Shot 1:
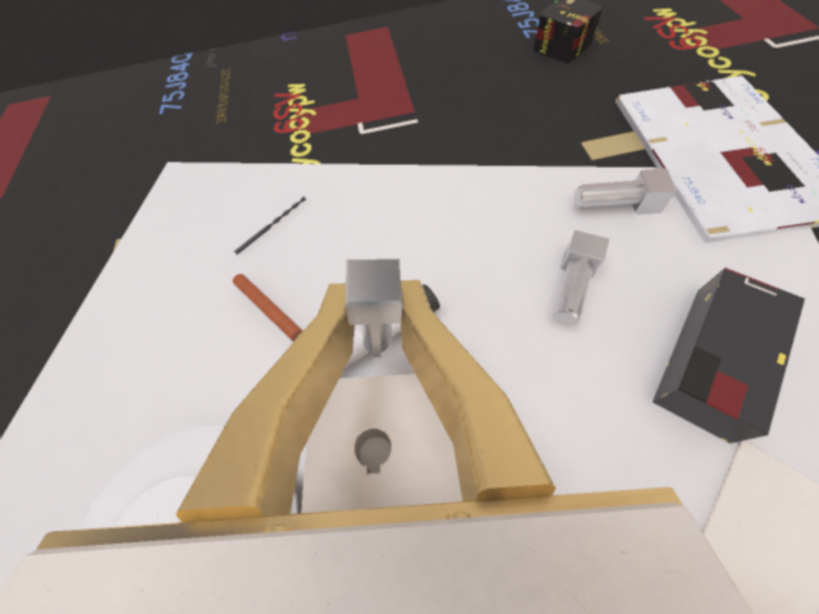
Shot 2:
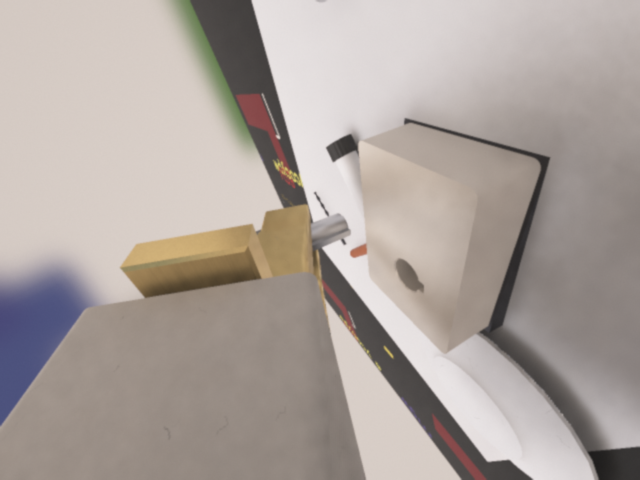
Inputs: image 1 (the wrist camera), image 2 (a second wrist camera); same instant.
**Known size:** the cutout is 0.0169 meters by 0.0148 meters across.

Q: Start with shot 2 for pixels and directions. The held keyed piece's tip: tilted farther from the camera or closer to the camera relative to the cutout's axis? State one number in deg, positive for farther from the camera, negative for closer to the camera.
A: +2

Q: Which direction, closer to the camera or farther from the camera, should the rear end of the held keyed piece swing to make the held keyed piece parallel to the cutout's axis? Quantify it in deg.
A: Farther, 2°

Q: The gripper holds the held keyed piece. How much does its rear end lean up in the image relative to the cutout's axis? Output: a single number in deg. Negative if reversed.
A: +1

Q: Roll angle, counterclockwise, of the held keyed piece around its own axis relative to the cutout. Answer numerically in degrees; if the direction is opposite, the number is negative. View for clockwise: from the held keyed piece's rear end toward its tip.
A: 0

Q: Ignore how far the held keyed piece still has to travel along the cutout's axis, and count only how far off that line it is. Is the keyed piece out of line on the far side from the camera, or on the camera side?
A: On the far side from the camera, 29.3 mm.

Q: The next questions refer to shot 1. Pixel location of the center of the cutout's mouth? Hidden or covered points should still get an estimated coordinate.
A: (372, 447)

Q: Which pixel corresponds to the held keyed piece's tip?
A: (376, 340)

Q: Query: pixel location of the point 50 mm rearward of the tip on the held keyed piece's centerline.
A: (373, 280)

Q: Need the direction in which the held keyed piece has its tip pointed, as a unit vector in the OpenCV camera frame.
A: [-0.06, 0.47, 0.88]

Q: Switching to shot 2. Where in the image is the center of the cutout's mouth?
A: (406, 275)

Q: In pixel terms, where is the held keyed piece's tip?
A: (343, 224)

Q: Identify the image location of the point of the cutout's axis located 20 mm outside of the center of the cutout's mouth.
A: (366, 297)

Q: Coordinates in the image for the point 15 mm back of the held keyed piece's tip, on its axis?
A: (317, 234)

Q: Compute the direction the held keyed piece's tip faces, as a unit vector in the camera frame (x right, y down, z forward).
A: [0.88, -0.37, 0.30]

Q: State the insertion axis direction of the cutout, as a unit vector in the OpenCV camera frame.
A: [0.88, -0.40, 0.27]

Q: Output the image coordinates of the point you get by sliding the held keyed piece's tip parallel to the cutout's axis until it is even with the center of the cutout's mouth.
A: (348, 221)

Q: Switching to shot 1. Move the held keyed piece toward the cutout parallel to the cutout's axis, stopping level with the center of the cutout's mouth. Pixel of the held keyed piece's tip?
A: (377, 343)
